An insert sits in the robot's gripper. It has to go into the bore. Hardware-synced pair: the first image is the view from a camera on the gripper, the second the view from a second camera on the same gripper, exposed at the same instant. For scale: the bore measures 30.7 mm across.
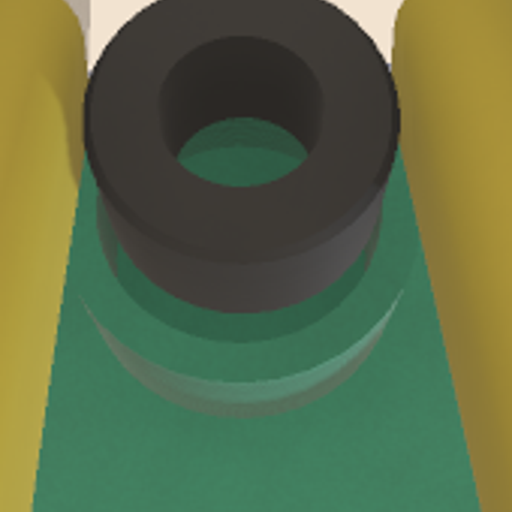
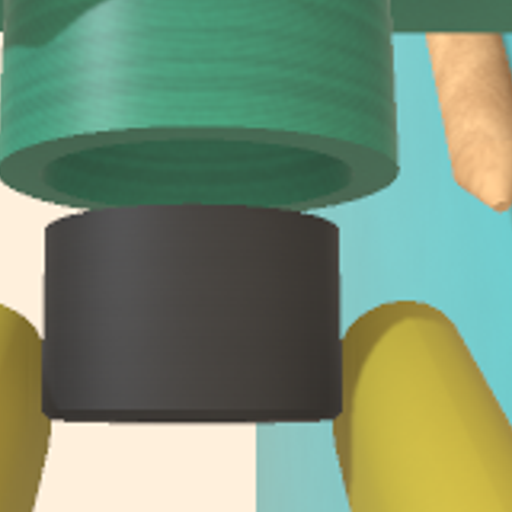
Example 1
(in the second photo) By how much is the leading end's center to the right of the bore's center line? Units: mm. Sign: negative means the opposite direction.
-1
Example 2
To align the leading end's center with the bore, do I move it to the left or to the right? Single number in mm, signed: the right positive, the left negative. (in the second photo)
1
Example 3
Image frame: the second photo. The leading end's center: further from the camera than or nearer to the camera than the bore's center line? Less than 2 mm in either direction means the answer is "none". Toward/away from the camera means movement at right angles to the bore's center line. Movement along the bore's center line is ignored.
none
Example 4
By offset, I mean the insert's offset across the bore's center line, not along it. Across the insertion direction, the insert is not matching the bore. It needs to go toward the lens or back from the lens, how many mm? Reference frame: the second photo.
Toward the lens, 1 mm.
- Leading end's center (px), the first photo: (243, 182)
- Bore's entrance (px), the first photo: (238, 205)
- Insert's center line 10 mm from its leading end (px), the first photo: (241, 145)
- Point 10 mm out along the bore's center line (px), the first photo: (237, 172)
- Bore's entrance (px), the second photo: (197, 180)
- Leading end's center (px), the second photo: (191, 233)
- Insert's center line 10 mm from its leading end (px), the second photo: (191, 335)
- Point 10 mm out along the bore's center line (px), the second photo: (197, 281)
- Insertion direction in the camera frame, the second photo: [0.00, -0.95, 0.32]
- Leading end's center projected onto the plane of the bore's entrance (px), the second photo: (192, 181)
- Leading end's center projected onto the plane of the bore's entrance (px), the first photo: (243, 199)
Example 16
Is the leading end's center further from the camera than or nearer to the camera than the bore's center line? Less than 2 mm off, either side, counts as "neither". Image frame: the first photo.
neither
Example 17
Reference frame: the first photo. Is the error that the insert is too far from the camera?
Yes
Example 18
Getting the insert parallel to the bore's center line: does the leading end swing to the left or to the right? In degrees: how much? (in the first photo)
0°
